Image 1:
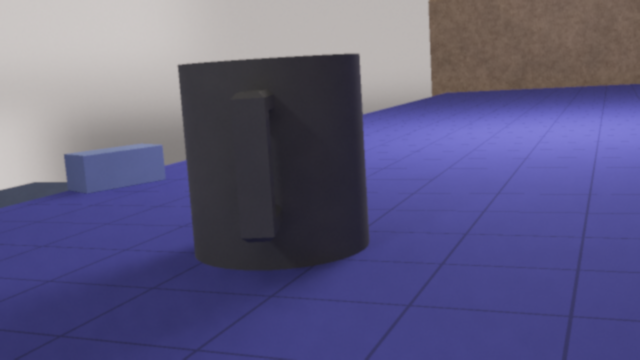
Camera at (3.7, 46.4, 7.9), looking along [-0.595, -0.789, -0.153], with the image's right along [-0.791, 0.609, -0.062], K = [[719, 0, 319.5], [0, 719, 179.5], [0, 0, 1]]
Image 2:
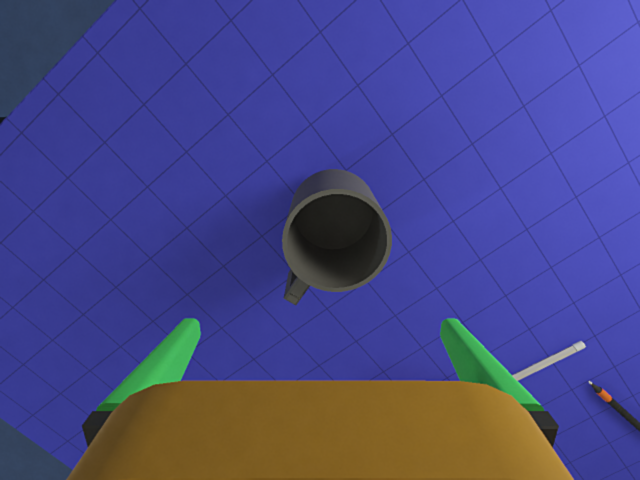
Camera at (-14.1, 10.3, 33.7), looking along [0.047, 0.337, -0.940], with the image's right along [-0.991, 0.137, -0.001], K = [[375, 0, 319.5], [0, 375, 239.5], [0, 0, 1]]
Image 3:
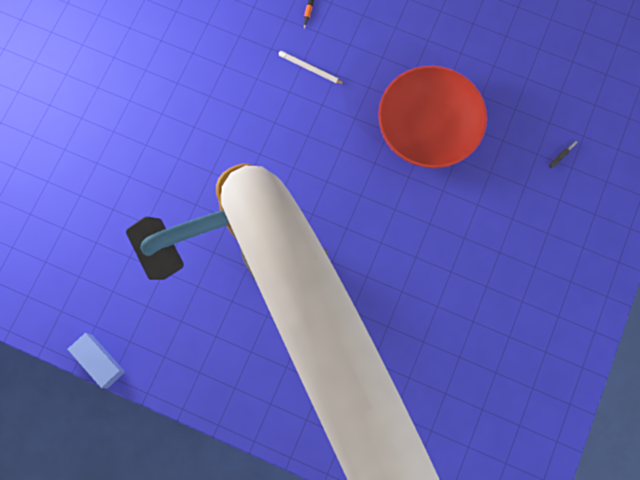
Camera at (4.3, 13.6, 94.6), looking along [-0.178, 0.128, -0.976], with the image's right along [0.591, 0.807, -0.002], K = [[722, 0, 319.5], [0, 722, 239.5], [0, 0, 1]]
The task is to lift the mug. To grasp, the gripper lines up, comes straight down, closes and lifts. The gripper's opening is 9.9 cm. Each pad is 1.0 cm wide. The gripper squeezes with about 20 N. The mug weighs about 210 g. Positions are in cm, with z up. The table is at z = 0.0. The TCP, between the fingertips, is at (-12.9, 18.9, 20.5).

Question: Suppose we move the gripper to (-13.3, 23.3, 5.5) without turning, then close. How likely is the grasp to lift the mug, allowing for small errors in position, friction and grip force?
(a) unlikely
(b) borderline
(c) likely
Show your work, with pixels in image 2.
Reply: Open fingertips: (271, 271) and (391, 271)
Their height above the table: 5.5 cm
Way in: clear.
The fingers overlap it by 2.9 cm from their tips.
Width at the pads: 4.8 cm
Once gripped, the pads press on it head-on.
Weight: about 210 g
Center of mass: (330, 228), 3.1 cm horizontally from the middle of where it's gripped
The pads can hold that.
Answer: c

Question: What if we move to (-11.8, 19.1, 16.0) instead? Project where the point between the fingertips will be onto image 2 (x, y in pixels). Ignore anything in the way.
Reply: (299, 285)

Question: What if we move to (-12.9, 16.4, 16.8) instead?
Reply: (313, 241)
